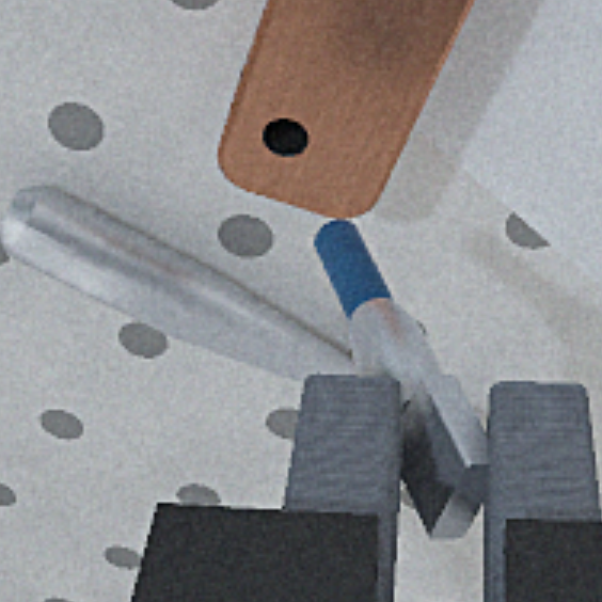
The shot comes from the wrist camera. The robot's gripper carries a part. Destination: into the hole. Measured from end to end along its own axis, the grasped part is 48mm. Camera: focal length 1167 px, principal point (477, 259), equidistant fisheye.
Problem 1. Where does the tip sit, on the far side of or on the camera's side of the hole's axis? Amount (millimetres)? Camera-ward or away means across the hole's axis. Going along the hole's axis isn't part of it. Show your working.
Tip at (335, 237), hole at (285, 138)
Gap along the axis ≈ 23.7 mm
Pushed straight in, it lands at (350, 137)
Its miss has a component of 13.0 px towards the camera
Scale that way ≈ 5.25 px/mm
Offset = 13.0 / 5.25 = 2.5 mm
So: camera's side, 2.5 mm

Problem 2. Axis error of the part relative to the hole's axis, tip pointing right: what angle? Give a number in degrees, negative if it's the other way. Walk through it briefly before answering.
Tip at (335, 237)
30 mm back along its center line: (409, 388)
If it were straight, that would be at (312, 401)
The difference has a component of 92.6 px right
At about 8.36 px/mm, that's 92.6 / 8.36 = 11.1 mm
Its tail end leans asin(11.1 / 30) = 22° that way, so its tip points left
So: -22

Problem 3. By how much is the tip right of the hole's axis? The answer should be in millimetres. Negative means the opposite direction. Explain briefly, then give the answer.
Tip at (335, 237), hole at (285, 138)
Gap along the axis ≈ 23.7 mm
Pushed straight in, it lands at (350, 137)
Its miss has a component of 64.1 px right
Scale that way ≈ 6.49 px/mm
Offset = 64.1 / 6.49 = 9.9 mm
So: 9.9
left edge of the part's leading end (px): (313, 238)
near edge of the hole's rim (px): (288, 120)
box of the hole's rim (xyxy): [263, 119, 307, 156]
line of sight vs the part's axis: 42 deg
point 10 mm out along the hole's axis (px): (276, 177)
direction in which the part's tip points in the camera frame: [-0.38, -0.62, 0.69]
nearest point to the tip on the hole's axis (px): (263, 237)
